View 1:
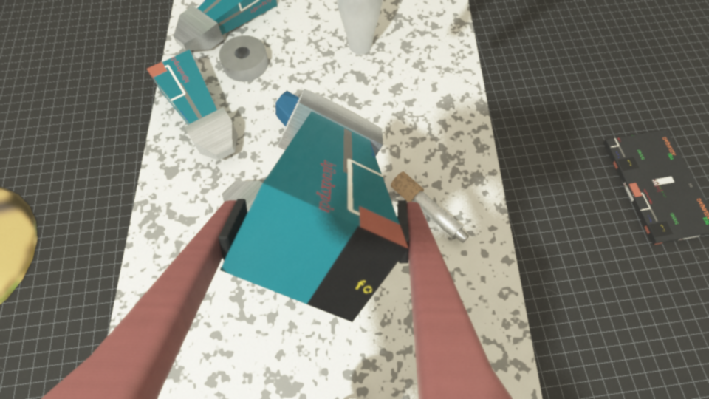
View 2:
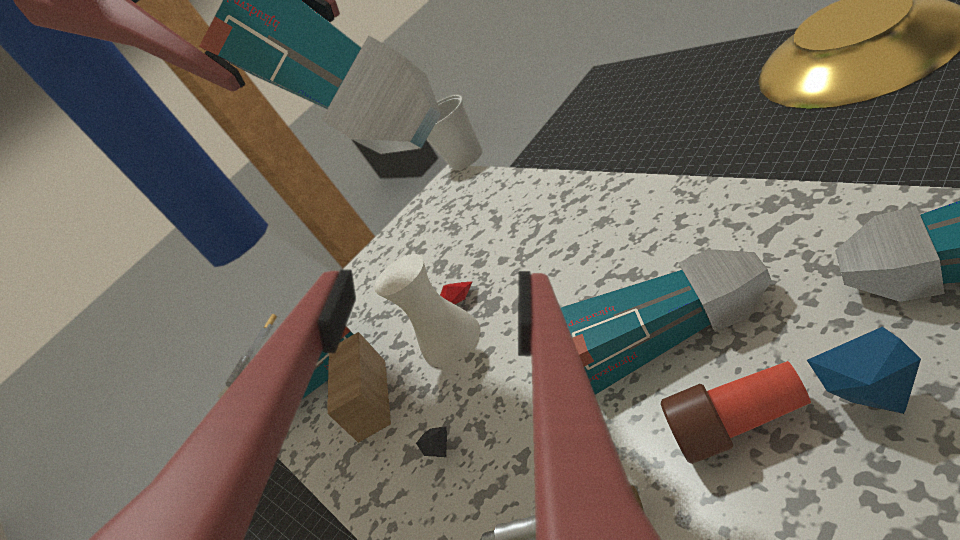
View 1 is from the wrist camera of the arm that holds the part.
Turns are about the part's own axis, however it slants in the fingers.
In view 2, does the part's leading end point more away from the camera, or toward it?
Toward
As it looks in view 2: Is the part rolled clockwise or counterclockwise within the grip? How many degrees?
Counterclockwise, 29.1°
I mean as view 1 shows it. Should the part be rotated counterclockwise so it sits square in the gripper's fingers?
Yes
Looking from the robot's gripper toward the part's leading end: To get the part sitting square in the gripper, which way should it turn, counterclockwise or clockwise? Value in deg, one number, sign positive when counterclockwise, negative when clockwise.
29.1
